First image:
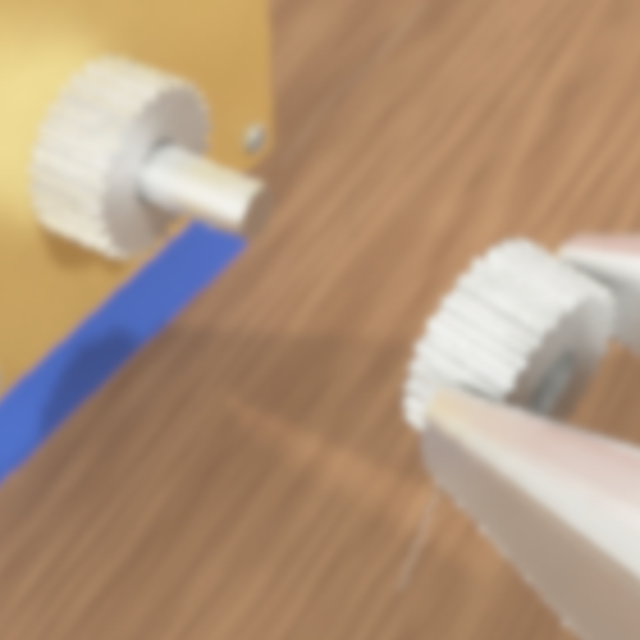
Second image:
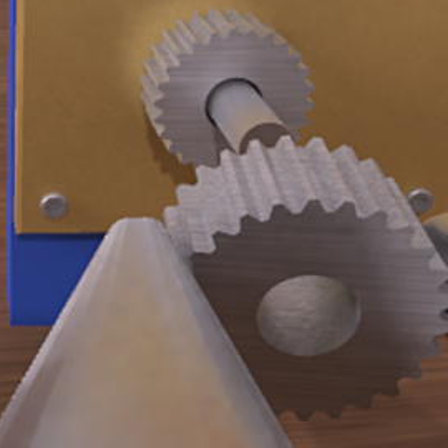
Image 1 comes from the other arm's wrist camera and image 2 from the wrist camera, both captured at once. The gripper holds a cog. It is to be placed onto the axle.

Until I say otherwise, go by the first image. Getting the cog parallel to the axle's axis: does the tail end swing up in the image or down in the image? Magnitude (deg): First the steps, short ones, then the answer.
Leading end at (471, 333)
10 mm back along its center line: (552, 384)
If it were straight, that would be at (559, 371)
The difference has a component of 14.2 px down in the image
At about 10.28 px/mm, that's 14.2 / 10.28 = 1.4 mm
Its tail end leans asin(1.4 / 10) = 8° that way, so its leading end points up in the image
Answer: up, 8°

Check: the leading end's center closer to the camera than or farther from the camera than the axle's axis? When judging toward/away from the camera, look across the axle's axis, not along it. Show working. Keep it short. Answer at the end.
The first image: leading end at (471, 333), axle at (257, 213)
The second image: leading end at (282, 243), axle at (266, 147)
Let g be the gap along the axis, d the offset away from the first image's camera, and s the offset downward in the first image
s ≈ 2.8 mm
In the first image it looks 24.1 mm out along the axis: 0.89 g + 0.46 d = 24.1
In the second image it looks 7.4 mm out along the axis: 0.5 g + 0.86 d + 0.09 s = 7.4
Solving: g = 32.6 mm, d = -10.6 mm
Answer: closer

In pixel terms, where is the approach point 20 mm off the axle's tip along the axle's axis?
(412, 278)

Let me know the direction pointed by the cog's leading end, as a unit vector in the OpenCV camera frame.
[-0.79, -0.51, 0.34]

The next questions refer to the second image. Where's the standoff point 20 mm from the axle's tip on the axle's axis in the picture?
(328, 228)

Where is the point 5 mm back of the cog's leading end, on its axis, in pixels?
(294, 277)

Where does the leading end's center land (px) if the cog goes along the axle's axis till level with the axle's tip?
(191, 105)

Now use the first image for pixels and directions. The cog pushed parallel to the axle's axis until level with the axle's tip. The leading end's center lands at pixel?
(204, 219)
